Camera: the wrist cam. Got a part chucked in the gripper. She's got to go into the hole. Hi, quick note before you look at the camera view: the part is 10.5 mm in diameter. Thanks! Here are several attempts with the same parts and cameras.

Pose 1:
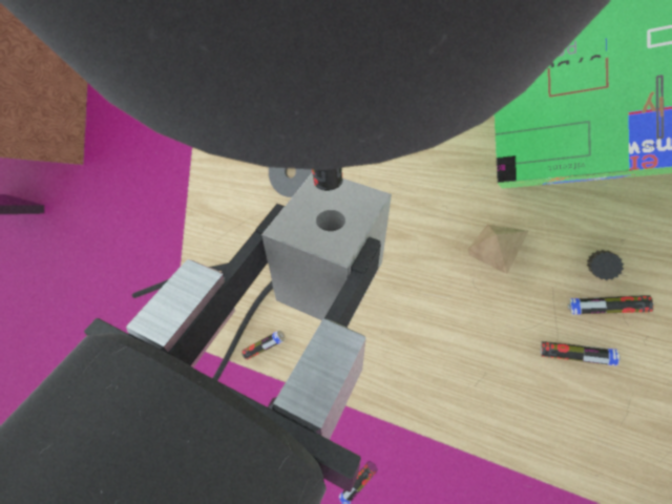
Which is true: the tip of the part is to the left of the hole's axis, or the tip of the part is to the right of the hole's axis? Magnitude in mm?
Left, 0.5 mm

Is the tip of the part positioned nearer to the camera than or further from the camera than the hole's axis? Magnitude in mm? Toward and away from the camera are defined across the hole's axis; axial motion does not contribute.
Further, 4.2 mm

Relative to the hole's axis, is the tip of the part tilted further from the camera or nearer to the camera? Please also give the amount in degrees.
Nearer, 2°

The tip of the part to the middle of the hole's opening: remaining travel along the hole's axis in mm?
15.4 mm

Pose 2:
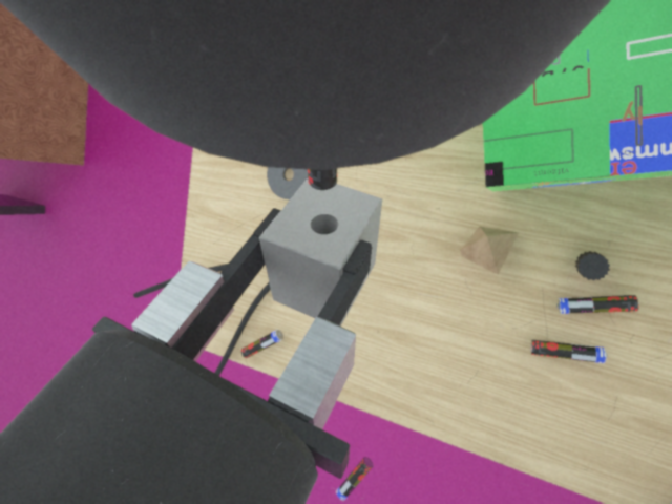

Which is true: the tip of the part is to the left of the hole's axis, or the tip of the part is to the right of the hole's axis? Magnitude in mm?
0.0 mm

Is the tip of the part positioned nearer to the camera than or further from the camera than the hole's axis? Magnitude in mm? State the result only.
0.0 mm

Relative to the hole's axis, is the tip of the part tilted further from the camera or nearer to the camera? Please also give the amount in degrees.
0°

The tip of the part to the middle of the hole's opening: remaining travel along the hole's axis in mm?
22.5 mm

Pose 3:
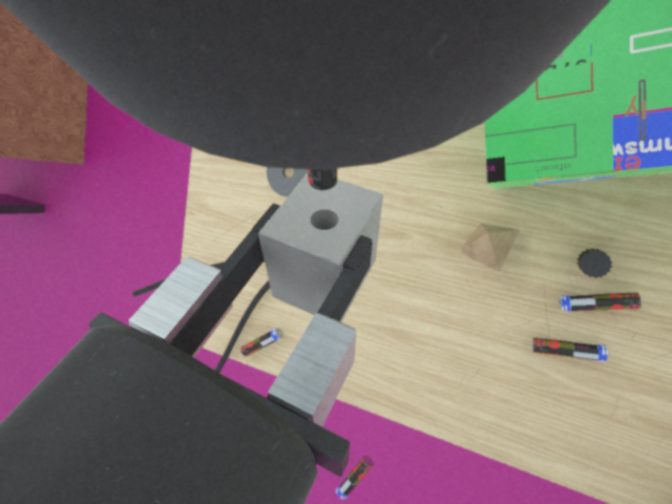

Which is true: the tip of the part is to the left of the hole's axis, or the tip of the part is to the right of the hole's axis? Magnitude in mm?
0.0 mm

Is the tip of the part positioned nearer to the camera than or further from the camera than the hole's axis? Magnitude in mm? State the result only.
0.0 mm

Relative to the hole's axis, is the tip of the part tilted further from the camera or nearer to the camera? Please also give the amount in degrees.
0°

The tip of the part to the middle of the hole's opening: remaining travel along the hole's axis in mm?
19.8 mm

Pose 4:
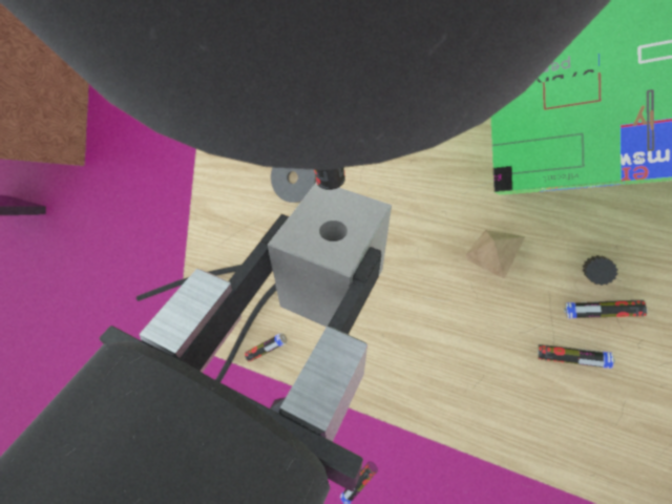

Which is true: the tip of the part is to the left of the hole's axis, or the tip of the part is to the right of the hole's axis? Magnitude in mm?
Left, 0.6 mm

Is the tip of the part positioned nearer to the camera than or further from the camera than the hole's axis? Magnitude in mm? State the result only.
Further, 3.6 mm

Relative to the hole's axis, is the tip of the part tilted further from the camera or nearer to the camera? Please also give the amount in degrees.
0°

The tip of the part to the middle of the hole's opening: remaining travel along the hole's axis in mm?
22.7 mm

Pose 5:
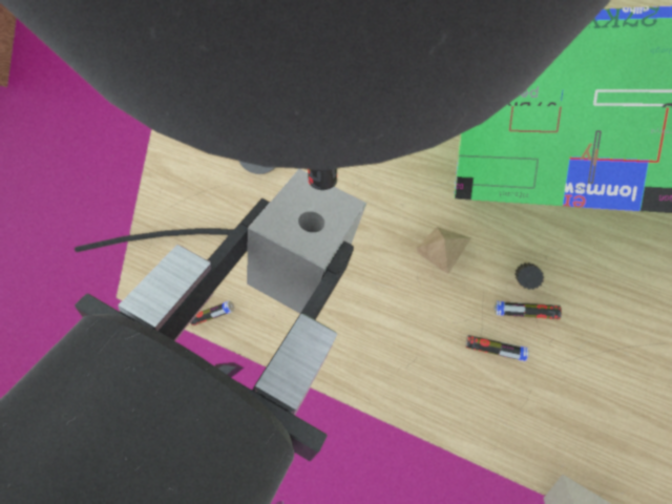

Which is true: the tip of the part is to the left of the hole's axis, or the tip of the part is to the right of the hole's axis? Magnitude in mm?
Right, 0.8 mm

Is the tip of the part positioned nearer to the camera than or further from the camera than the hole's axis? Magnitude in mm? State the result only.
Nearer, 3.3 mm

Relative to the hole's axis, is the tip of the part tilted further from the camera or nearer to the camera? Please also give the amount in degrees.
Nearer, 3°

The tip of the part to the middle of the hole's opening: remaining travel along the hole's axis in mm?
28.0 mm

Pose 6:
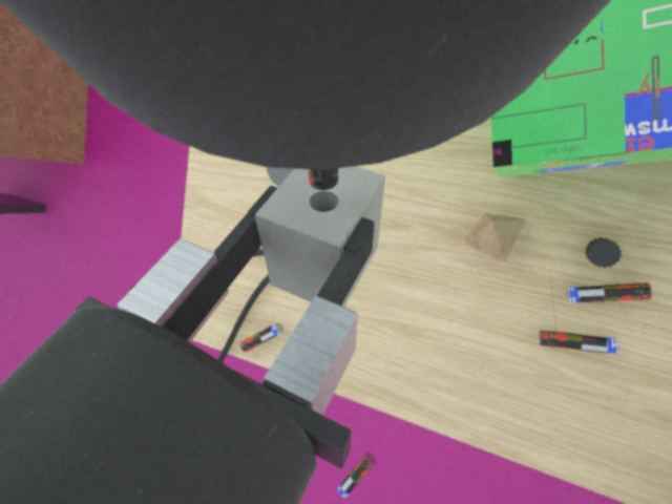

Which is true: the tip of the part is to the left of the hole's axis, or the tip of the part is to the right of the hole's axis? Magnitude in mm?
Right, 0.2 mm

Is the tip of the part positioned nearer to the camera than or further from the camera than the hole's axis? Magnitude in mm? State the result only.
Nearer, 0.3 mm

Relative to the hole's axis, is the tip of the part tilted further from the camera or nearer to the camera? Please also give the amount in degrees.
0°

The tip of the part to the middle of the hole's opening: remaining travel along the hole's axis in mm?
10.1 mm

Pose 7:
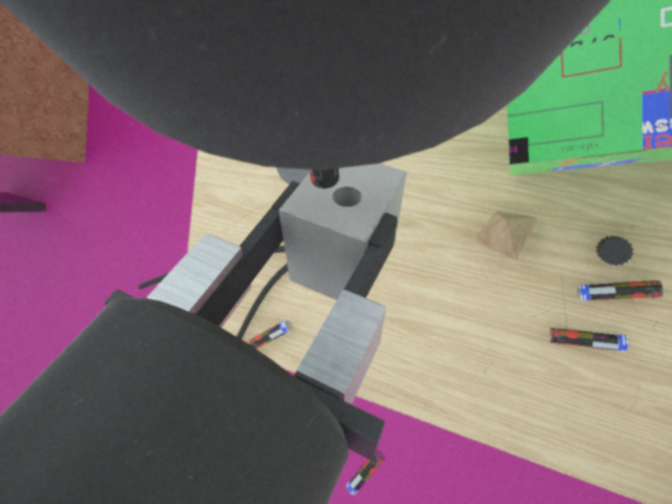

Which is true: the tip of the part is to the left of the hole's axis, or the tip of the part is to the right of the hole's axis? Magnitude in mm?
Left, 8.1 mm

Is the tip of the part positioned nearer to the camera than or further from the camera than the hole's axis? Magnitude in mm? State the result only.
Nearer, 1.0 mm

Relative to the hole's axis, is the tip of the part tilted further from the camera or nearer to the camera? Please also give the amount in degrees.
Further, 4°

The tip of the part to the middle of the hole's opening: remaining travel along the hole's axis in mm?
9.6 mm

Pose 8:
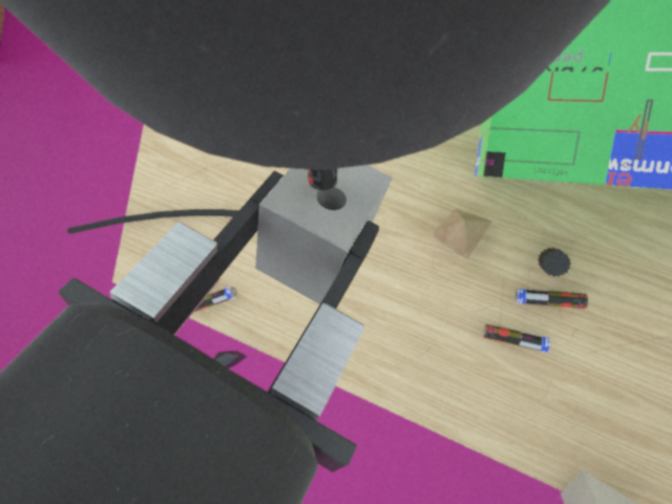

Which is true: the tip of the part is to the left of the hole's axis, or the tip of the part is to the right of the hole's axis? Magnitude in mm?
Left, 4.6 mm

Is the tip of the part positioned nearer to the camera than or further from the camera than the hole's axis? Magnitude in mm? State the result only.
Further, 2.2 mm

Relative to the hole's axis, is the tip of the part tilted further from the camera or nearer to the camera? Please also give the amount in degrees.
Nearer, 4°

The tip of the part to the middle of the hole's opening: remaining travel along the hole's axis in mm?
5.0 mm
